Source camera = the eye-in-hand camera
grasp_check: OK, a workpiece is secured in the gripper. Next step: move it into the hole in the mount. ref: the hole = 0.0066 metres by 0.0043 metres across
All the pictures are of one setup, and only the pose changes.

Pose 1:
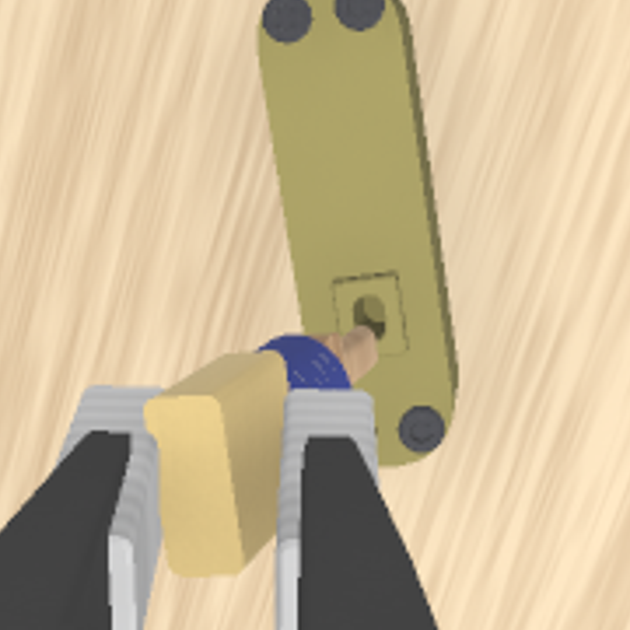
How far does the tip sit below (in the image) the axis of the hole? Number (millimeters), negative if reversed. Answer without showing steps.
1.7

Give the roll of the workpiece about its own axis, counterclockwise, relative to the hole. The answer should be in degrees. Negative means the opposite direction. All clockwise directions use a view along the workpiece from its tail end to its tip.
-1

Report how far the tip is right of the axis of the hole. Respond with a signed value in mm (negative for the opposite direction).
0.4

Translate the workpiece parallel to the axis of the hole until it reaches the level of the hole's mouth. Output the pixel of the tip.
(371, 331)

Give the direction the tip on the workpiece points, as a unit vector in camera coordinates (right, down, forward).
[0.32, -0.22, 0.92]

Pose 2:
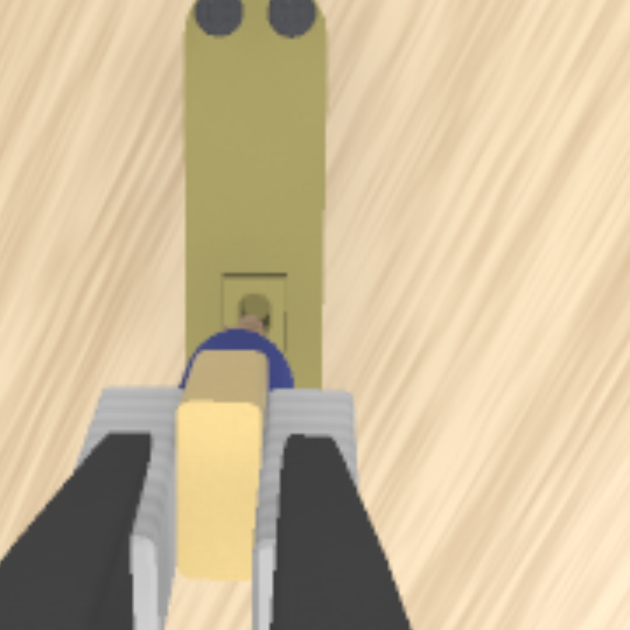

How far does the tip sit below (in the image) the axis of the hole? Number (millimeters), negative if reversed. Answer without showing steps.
0.0

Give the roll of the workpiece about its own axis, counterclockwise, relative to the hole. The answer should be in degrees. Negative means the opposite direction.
0

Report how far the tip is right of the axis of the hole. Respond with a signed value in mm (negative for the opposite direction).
0.0

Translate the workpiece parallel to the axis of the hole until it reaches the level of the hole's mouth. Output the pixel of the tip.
(253, 316)

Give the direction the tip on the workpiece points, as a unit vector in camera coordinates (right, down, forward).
[0.03, -0.25, 0.97]

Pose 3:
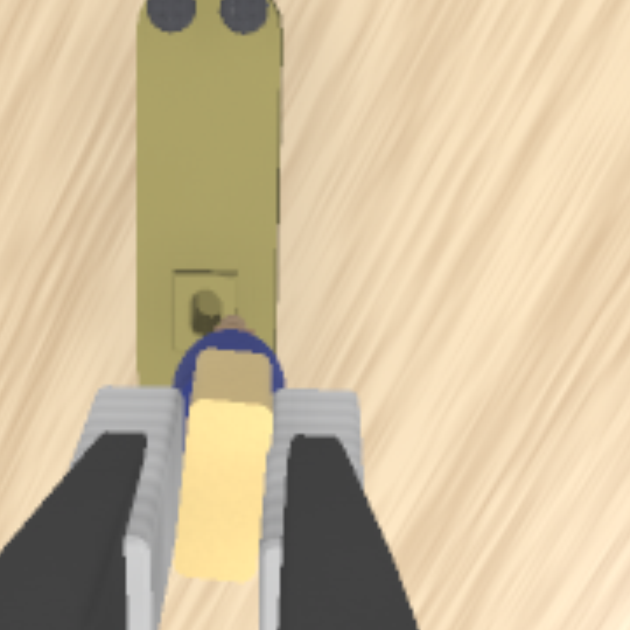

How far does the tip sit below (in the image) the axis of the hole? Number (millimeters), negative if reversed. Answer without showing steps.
0.6

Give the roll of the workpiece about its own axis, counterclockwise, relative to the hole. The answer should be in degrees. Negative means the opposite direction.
-5

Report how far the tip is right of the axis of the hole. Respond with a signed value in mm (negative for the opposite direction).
4.6

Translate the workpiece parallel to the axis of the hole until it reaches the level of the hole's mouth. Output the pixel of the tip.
(236, 317)

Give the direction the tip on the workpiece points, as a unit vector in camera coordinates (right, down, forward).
[-0.02, -0.25, 0.97]

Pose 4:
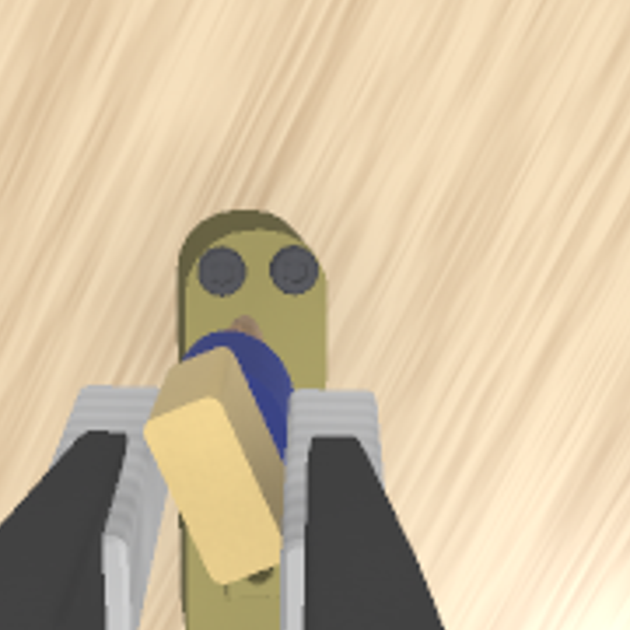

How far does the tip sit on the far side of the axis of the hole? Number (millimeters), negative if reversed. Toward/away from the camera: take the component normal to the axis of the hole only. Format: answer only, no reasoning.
-33.2

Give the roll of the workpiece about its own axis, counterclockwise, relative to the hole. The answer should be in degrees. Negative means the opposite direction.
24

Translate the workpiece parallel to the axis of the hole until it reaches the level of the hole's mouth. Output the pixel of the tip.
(246, 331)

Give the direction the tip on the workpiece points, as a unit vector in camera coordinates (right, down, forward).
[0.03, -0.25, 0.97]

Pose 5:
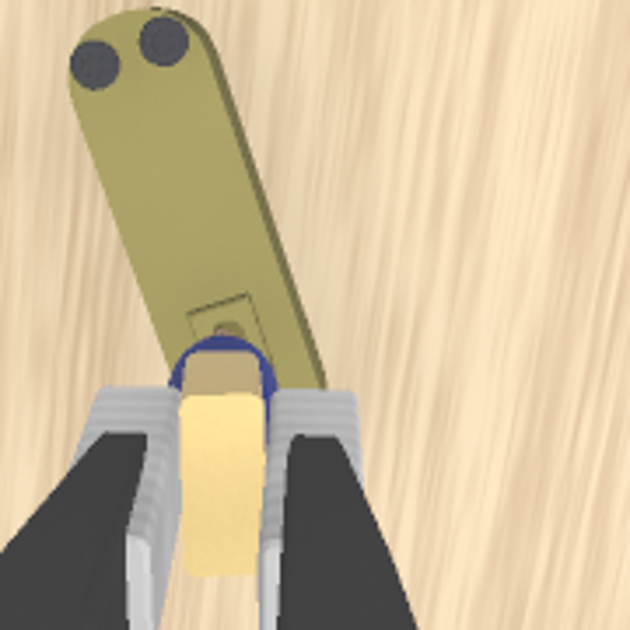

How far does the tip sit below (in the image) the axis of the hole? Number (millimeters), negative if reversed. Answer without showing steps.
-1.3

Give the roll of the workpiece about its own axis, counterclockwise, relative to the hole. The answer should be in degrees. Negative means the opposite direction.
-18

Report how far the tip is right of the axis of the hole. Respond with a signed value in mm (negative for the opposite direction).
-0.4

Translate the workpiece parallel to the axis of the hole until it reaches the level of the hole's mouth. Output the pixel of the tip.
(227, 335)

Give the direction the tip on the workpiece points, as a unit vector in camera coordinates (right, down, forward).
[-0.04, -0.21, 0.98]
